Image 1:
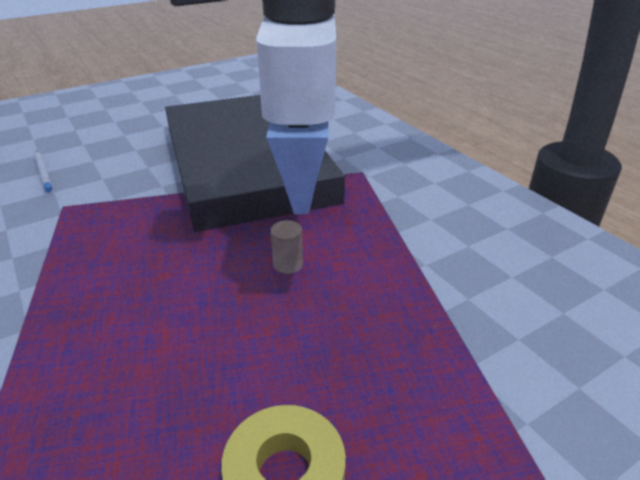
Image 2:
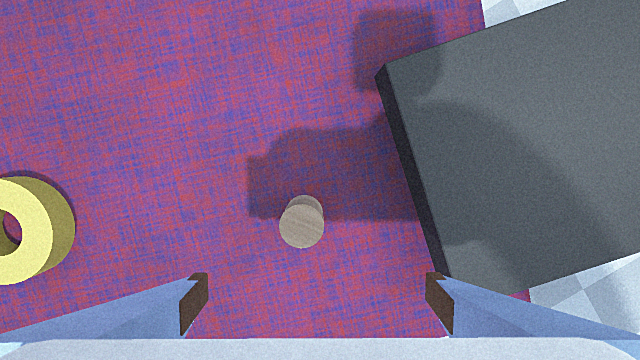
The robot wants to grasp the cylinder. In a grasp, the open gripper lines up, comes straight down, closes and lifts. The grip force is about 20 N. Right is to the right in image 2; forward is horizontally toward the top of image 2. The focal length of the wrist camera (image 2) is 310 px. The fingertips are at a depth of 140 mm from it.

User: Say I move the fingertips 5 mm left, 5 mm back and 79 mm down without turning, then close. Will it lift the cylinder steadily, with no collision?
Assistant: No.

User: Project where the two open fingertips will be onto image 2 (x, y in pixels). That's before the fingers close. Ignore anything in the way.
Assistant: (240, 244) and (378, 244)

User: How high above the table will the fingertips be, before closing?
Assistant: 7 mm

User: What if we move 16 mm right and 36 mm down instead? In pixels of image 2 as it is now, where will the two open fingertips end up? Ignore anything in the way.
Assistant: (259, 258) and (431, 258)

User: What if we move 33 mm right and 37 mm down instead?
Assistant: (288, 258) and (459, 257)

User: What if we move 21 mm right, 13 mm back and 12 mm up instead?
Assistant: (250, 330) and (484, 329)
